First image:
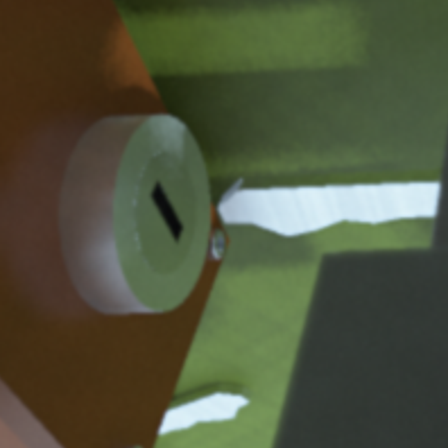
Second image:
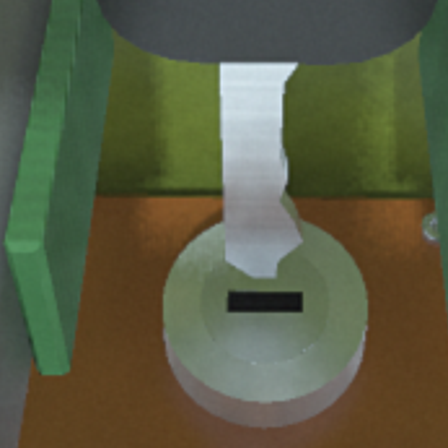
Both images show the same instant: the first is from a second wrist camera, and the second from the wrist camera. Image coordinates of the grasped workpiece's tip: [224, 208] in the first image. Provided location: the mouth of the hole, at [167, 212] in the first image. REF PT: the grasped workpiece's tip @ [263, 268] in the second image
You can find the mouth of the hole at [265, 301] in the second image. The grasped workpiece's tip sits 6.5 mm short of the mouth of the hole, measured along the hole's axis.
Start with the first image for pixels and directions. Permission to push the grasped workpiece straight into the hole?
Yes. It's lined up and straight, so guide it straight in.
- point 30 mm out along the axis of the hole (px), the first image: [438, 201]
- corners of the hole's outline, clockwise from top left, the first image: [157, 179], [183, 227], [176, 244], [149, 195]
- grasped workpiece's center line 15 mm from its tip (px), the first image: [359, 203]
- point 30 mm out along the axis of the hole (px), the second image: [267, 120]
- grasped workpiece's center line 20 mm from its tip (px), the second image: [265, 145]
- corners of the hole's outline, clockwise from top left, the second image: [227, 290], [303, 291], [303, 313], [226, 312]
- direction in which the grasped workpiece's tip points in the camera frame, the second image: [-0.01, 0.74, 0.67]
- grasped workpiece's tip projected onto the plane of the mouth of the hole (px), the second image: [263, 302]
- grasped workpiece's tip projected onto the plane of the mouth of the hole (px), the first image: [166, 211]
